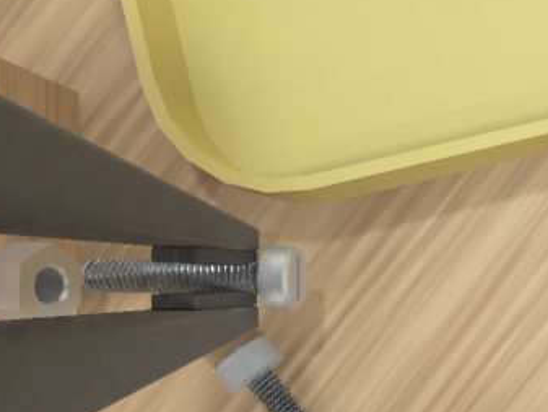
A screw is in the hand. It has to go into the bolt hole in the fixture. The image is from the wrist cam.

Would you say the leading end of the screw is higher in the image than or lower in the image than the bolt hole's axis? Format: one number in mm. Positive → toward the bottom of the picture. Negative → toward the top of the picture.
-1.8
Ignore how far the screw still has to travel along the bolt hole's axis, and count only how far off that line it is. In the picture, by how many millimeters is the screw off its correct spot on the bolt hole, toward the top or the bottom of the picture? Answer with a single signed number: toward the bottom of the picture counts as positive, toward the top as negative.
-1.8 mm
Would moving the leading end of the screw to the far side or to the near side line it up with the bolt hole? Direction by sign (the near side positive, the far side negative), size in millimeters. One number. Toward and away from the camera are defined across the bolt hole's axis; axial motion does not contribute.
-1.3
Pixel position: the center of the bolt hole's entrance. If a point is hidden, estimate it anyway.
[52, 285]
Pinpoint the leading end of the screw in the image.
[92, 275]
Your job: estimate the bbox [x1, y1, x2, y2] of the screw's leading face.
[79, 259, 104, 292]
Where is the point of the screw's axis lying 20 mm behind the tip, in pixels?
[205, 277]
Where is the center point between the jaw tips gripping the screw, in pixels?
[239, 278]
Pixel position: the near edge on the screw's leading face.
[79, 275]
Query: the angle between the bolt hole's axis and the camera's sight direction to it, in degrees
51
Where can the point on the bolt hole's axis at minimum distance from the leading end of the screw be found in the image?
[97, 286]
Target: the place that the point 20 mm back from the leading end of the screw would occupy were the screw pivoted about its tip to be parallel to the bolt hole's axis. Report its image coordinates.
[205, 277]
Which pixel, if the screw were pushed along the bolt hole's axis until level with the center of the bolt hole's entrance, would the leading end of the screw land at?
[46, 275]
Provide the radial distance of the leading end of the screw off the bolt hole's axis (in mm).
2.2
